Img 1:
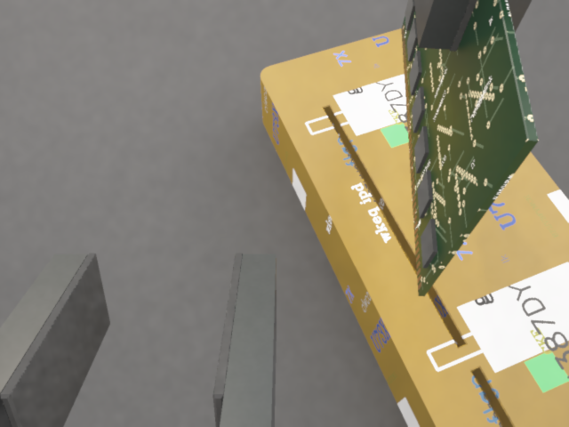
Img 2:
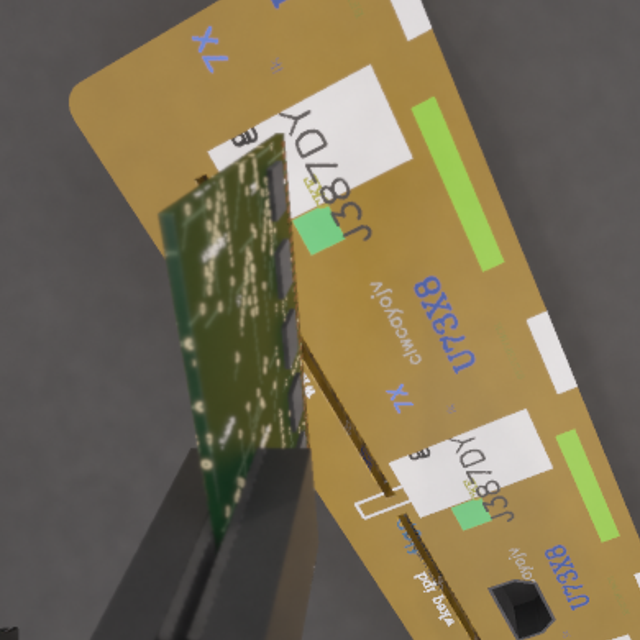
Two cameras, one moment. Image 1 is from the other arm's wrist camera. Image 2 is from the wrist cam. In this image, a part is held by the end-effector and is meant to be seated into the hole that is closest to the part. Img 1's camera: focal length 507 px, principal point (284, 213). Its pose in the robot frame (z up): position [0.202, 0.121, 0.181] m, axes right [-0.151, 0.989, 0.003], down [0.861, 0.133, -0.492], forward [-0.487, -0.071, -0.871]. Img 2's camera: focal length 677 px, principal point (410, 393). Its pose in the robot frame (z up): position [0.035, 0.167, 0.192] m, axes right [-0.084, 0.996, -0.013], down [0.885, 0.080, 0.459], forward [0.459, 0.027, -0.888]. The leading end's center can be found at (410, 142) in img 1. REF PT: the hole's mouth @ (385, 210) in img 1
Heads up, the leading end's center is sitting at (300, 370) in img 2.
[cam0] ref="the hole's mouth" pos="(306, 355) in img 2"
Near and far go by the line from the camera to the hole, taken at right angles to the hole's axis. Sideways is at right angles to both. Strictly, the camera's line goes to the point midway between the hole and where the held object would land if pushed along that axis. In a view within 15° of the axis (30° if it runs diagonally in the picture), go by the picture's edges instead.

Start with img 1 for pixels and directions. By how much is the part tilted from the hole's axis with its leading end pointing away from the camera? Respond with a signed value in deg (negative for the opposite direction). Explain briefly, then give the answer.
If it were straight, the part would be seen about 40° from end-on
It's seen about 39° from end-on
Its back end leans 40 - 39 = 1° nearer to the camera, so its leading end points further from the camera
Answer: 1
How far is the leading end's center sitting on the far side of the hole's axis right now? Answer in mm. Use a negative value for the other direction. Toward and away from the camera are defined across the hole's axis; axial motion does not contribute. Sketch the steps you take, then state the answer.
Img 1: leading end at (410, 142), hole at (385, 210)
Img 2: leading end at (300, 370), hole at (306, 355)
Let g be the gap along the axis, d the offset away from img 1's camera, and s the offset to the right in img 1
s ≈ 0.4 mm
In img 1 it looks 22.2 mm out along the axis: 0.53 g + 0.85 d = 22.2
In img 2 it looks 3.6 mm out along the axis: 0.44 g - 0.9 d - 0.06 s = 3.6
Solving: g = 27.1 mm, d = 9.2 mm
Answer: 9.2
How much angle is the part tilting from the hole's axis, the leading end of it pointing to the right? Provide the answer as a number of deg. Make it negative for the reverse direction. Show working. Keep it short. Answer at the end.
Leading end at (410, 142)
30 mm back along its center line: (437, 71)
If it were straight, that would be at (436, 70)
The difference has a component of 1.0 px to the right
At about 3.97 px/mm, that's 1.0 / 3.97 = 0.3 mm
Its back end leans asin(0.3 / 30) = 1° that way, so its leading end points to the left
Answer: -1
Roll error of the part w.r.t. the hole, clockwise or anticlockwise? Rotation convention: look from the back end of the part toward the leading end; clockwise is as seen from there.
Clockwise
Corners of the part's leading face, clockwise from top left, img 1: (401, 34), (406, 35), (423, 287), (417, 286)
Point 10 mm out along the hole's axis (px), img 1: (390, 195)
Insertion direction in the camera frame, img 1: [0.00, 0.49, 0.87]
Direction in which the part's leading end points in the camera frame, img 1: [-0.01, 0.49, 0.87]
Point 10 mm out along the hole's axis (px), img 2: (300, 372)
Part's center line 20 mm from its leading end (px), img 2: (285, 414)
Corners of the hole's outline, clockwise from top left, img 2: (198, 186), (208, 180), (392, 491), (384, 495)
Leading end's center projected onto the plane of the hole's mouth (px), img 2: (316, 325)
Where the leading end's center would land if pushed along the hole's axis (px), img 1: (394, 189)
